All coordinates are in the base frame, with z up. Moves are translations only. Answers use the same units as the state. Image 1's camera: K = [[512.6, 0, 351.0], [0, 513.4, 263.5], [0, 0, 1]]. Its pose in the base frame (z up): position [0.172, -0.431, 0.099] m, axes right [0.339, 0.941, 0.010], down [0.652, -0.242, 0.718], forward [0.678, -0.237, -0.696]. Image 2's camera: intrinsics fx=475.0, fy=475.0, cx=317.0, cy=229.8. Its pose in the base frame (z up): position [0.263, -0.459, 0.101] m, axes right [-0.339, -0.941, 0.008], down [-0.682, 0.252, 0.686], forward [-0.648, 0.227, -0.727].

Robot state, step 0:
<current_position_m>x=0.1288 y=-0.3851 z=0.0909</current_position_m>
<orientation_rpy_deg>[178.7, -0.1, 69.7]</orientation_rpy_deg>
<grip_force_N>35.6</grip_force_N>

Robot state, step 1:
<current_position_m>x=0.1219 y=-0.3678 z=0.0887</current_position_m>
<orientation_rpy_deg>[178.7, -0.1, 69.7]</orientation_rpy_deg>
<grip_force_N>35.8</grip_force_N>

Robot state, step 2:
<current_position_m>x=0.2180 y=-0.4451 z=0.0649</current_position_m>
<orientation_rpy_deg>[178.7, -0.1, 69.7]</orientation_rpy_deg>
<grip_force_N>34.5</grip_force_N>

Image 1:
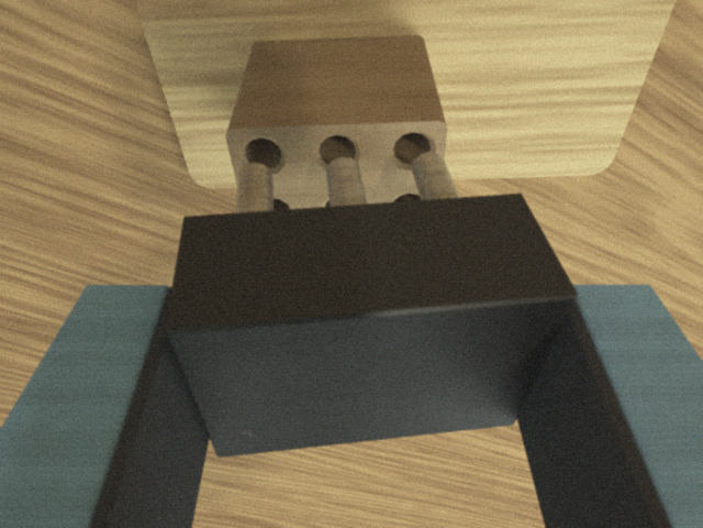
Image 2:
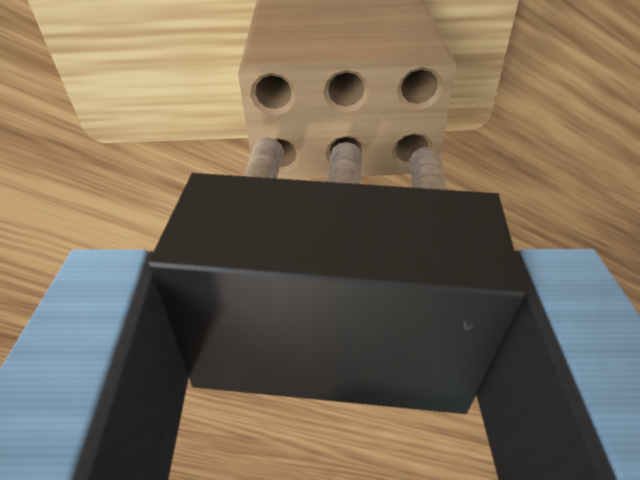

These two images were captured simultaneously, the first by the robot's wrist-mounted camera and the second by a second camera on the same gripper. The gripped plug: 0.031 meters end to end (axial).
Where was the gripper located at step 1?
x=0.1219 y=-0.3678 z=0.0887

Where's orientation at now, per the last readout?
[178.7, -0.1, 69.7]
